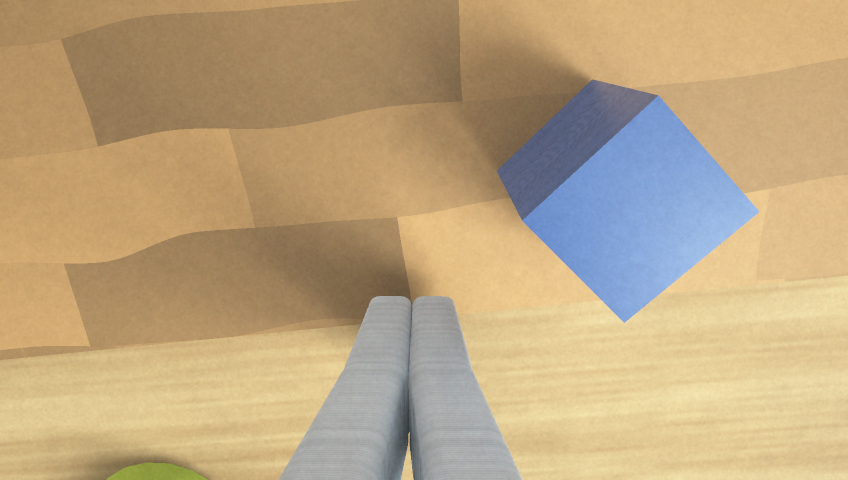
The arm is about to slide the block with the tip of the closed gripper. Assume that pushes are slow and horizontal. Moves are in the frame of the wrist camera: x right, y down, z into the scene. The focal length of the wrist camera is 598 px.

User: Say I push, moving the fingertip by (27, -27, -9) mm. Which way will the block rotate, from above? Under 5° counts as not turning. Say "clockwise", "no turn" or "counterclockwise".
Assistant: no turn
